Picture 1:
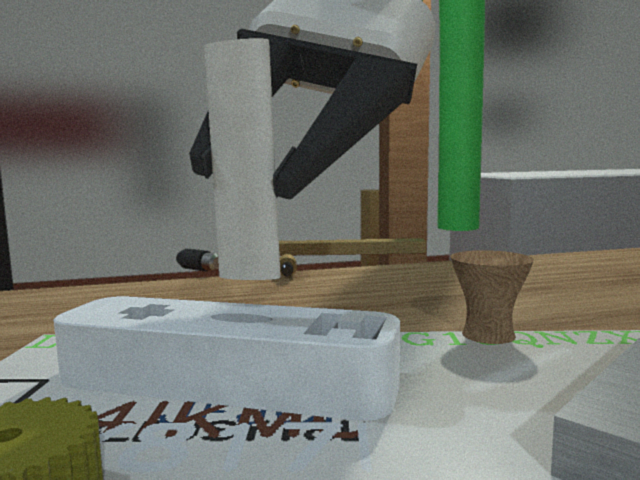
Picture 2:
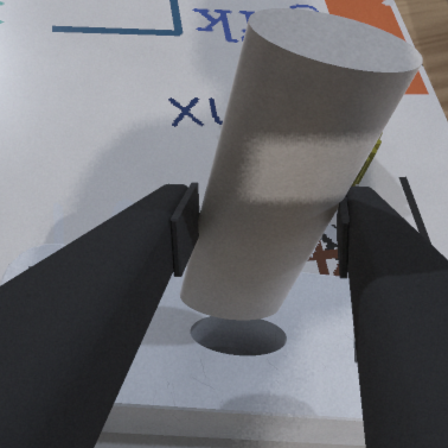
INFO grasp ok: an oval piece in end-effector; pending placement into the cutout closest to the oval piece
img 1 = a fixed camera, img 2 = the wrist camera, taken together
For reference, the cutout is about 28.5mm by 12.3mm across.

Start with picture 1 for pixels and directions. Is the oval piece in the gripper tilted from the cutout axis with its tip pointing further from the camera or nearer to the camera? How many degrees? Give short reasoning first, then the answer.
If it were straight, the oval piece would be seen about 77° from end-on
It's seen about 78° from end-on
Its upper end leans 78 - 77 = 1° further from the camera, so its tip points nearer to the camera
=> nearer, 1°
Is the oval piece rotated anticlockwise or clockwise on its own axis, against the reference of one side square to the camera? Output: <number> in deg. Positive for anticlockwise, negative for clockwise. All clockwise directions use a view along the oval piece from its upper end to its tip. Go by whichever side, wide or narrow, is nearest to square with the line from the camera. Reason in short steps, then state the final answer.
Across its tip, its midline runs from [221, 276] to [279, 277]
Square to the camera, that would run from [217, 279] to [281, 274]
So it's rolled about 24° clockwise
=> -24
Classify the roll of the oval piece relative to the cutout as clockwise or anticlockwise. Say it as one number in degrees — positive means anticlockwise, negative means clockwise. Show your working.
Across its tip, its midline runs from [221, 276] to [279, 277]
Matched to the cutout, that would run from [220, 276] to [279, 277]
So it's rolled about 0°
=> 0
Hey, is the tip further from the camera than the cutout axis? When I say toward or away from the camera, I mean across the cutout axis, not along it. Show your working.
Picture 1: tip at [249, 276], cutout at [241, 317]
Picture 2: tip at [231, 299], cutout at [239, 334]
Let g be the gap along the axis, d the offset away from picture 1's camera, and s the offset to the right in picture 1
s ≈ 4.2 mm
In picture 1 it looks 16.9 mm out along the axis: 0.96 g + 0.29 d = 16.9
In picture 2 it looks 7.4 mm out along the axis: 0.38 g - 0.69 d - 0.62 s = 7.4
Solving: g = 18.8 mm, d = -4.1 mm
=> no
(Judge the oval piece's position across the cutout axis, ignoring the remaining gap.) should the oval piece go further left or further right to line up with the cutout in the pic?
further left
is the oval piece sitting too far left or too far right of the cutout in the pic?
too far right
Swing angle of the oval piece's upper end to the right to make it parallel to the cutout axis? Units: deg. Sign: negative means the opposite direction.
+1
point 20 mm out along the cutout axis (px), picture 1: [239, 272]
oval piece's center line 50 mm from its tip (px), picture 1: [242, 157]
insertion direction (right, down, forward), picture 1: [0.02, 0.99, 0.16]
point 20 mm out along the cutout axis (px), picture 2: [251, 307]
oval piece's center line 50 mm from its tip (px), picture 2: [272, 200]
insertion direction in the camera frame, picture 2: [-0.26, 0.57, 0.78]
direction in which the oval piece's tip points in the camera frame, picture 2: [-0.28, 0.57, 0.77]
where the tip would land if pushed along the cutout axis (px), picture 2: [221, 326]
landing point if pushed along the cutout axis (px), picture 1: [251, 320]
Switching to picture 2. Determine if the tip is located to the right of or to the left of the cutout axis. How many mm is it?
left, 5.8 mm
